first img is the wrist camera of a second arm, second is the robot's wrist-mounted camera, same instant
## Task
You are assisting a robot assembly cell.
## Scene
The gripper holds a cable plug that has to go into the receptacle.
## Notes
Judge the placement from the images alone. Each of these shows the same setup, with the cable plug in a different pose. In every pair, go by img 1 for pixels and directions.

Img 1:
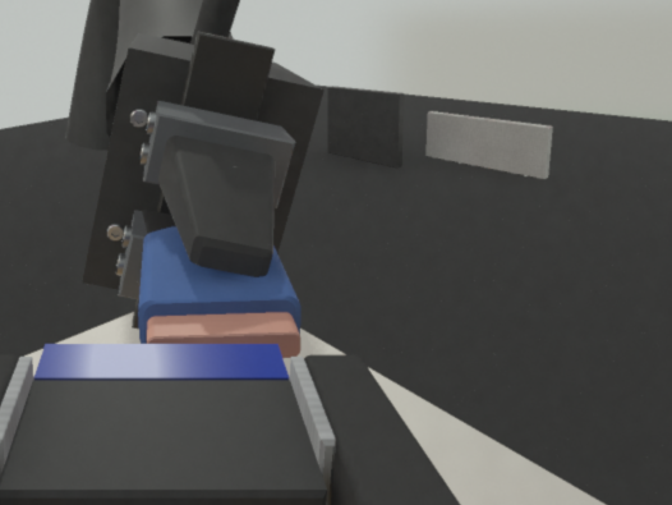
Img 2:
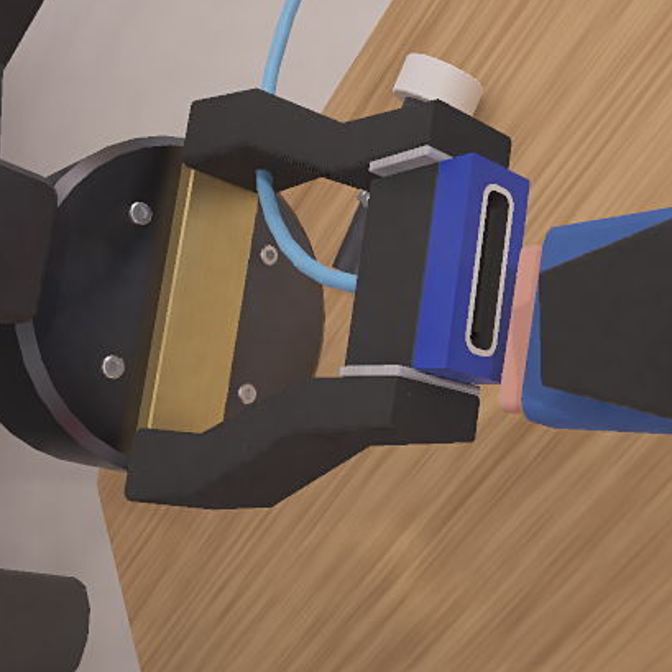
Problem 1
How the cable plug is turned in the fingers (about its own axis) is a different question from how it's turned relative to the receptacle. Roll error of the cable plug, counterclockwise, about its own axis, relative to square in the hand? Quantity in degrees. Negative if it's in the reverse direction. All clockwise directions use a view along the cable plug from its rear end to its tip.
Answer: -14

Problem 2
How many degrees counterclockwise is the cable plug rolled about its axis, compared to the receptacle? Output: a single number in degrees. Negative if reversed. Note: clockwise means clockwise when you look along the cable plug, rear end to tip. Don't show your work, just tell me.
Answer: -2

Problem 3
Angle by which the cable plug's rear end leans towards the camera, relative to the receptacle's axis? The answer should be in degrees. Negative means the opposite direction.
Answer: 0

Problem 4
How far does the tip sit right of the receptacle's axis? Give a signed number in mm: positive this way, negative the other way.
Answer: 9.7

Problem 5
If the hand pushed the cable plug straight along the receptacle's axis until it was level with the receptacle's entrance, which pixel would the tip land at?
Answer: (229, 381)

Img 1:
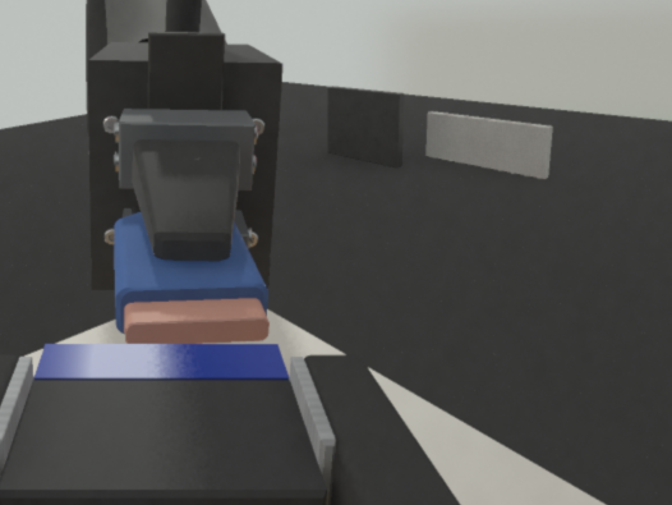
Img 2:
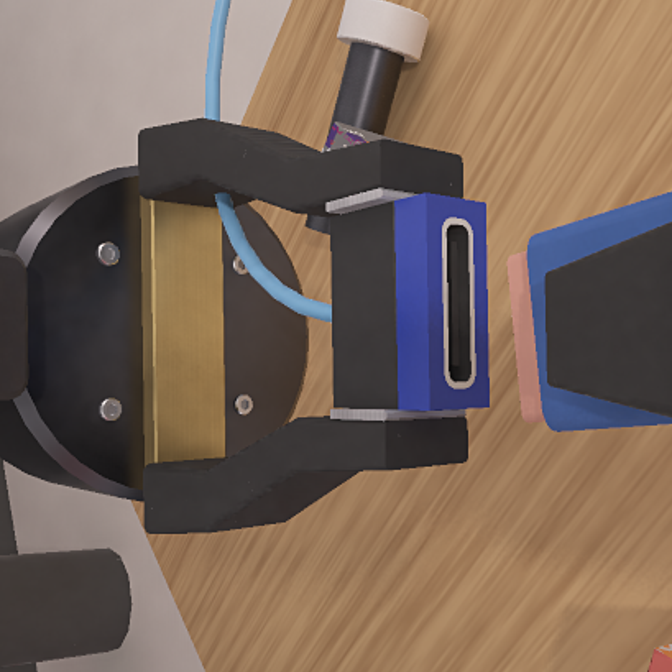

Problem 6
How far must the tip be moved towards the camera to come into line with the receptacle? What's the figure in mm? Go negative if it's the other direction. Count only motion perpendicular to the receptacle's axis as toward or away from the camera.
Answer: 0.4

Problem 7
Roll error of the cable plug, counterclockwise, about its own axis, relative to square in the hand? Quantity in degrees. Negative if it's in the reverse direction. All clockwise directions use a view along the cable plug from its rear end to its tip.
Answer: 0

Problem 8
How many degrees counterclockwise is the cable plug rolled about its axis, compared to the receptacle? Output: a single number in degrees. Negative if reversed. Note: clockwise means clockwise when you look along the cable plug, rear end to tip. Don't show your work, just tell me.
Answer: 1

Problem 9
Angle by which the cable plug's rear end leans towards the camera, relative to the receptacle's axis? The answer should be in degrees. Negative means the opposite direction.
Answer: 4

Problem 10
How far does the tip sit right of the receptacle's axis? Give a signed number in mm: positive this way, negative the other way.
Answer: 6.0

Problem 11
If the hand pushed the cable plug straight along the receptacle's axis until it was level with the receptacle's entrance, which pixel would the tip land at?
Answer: (203, 385)

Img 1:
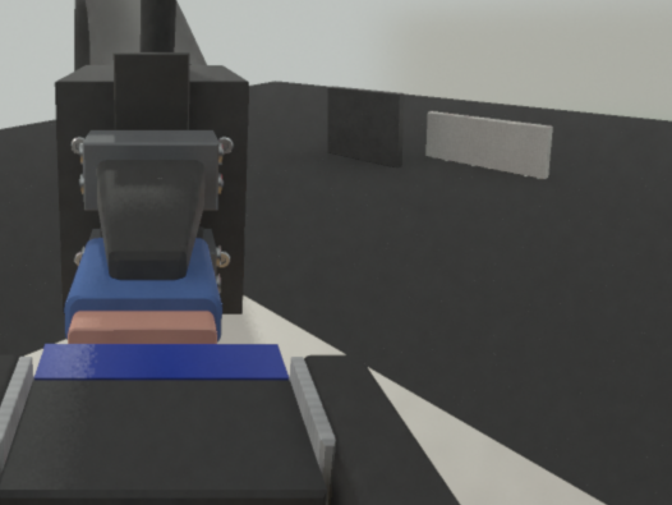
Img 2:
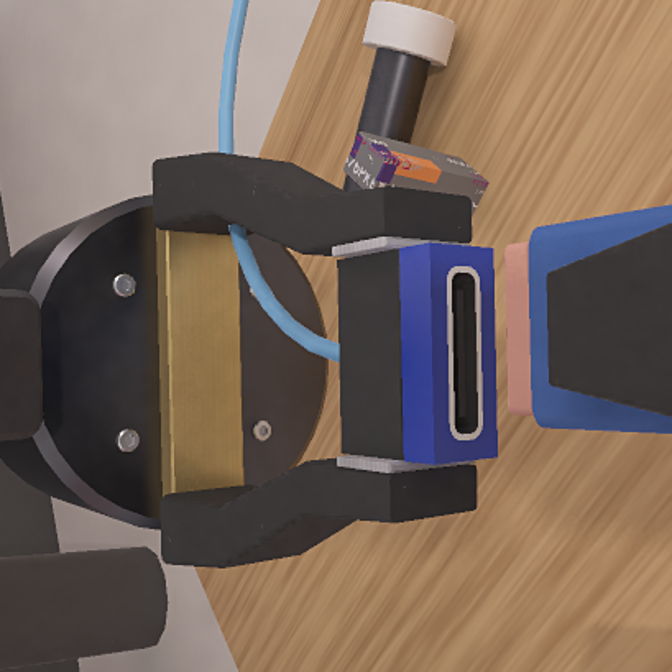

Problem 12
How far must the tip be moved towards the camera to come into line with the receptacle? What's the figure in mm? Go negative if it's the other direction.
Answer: 0.2

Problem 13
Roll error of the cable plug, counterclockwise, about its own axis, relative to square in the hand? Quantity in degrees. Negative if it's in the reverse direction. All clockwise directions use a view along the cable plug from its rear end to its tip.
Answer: 0

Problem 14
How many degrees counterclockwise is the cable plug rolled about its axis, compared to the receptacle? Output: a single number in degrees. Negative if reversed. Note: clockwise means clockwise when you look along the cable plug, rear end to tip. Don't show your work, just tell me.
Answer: 0

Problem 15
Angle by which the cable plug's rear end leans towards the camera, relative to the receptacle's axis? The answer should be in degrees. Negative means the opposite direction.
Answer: -4

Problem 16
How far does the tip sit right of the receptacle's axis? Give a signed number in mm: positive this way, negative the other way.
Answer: -3.1

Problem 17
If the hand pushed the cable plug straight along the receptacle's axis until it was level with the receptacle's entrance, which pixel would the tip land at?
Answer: (139, 385)
